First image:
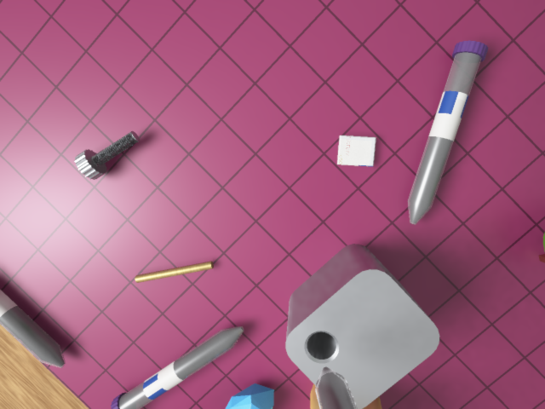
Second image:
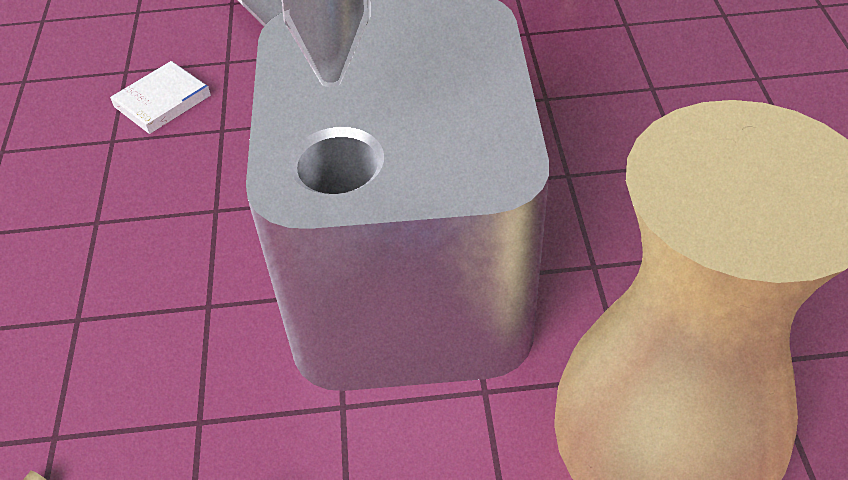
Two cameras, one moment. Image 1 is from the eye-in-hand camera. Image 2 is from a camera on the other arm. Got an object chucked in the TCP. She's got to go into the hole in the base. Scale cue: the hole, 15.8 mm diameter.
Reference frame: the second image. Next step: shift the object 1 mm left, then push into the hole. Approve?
Not yet. Tilt the object's tail end 5° left and 5° closer to the camera, pivoting on its tip. Then make that move, and guide it straight in.
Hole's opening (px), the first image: (321, 347)
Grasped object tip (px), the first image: (325, 370)
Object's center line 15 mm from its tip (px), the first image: (332, 390)
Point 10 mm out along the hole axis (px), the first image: (322, 357)
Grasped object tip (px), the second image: (330, 81)
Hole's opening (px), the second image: (336, 159)
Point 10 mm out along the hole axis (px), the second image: (330, 120)
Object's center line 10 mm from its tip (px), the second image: (327, 31)
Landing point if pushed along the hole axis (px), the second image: (343, 159)
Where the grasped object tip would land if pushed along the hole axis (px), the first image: (323, 348)
